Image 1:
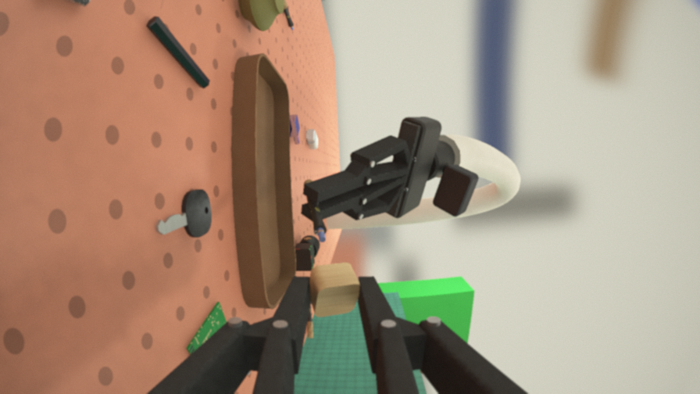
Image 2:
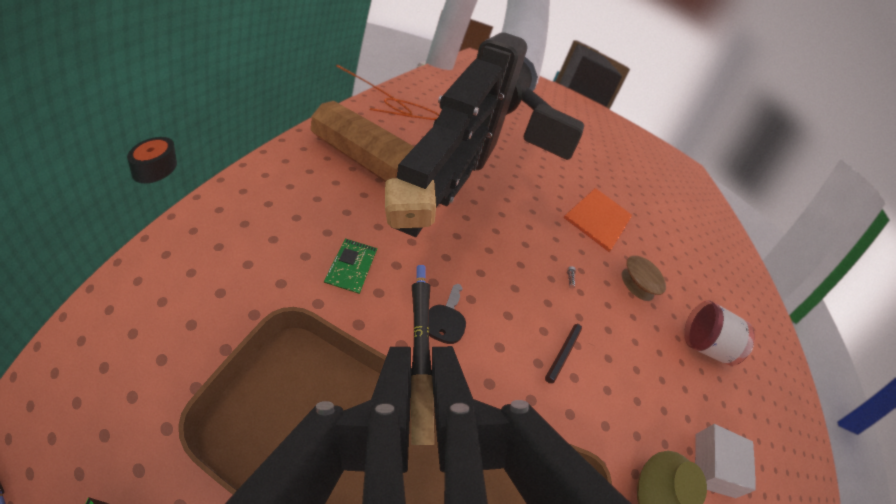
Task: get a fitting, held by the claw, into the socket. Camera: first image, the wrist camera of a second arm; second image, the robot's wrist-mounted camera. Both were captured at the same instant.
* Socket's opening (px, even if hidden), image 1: [334, 276]
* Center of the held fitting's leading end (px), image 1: [322, 239]
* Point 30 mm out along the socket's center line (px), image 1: [319, 239]
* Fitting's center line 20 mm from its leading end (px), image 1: [317, 220]
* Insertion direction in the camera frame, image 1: [0.33, 0.53, -0.78]
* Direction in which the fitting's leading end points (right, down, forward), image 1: [0.23, 0.48, -0.85]
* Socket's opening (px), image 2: [410, 215]
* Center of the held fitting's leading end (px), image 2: [421, 266]
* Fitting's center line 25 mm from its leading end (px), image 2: [421, 322]
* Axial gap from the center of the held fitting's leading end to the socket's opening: 25.3 mm
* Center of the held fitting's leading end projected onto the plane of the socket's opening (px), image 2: [418, 215]
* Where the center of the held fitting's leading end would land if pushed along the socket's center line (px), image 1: [335, 271]
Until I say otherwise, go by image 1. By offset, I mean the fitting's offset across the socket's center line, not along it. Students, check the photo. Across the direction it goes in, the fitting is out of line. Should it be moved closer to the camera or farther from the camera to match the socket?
Farther
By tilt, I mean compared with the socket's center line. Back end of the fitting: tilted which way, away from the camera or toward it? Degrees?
Away from the camera, 5°
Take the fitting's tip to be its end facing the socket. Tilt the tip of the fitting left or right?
Right
